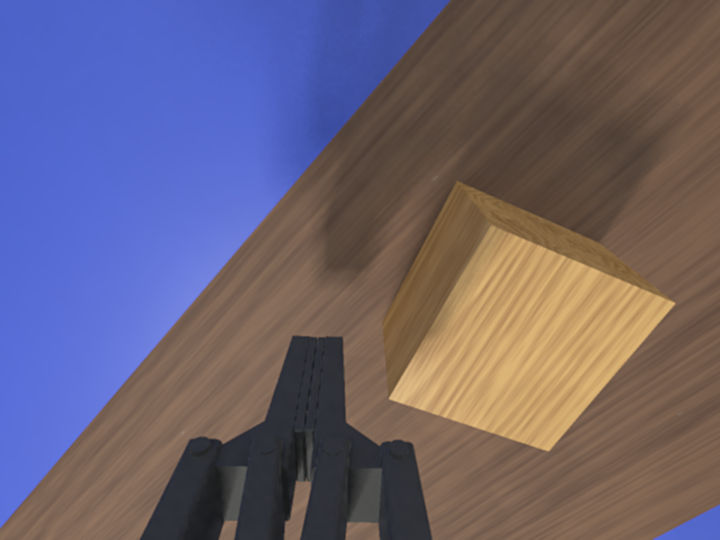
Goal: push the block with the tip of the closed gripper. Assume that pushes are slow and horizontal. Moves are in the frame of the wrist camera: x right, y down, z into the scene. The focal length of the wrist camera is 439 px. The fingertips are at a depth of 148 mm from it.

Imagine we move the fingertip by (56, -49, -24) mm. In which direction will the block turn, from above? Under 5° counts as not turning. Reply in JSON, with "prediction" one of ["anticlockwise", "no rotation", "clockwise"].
{"prediction": "clockwise"}

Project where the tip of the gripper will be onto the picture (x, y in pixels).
(507, 202)

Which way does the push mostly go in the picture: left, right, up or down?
right
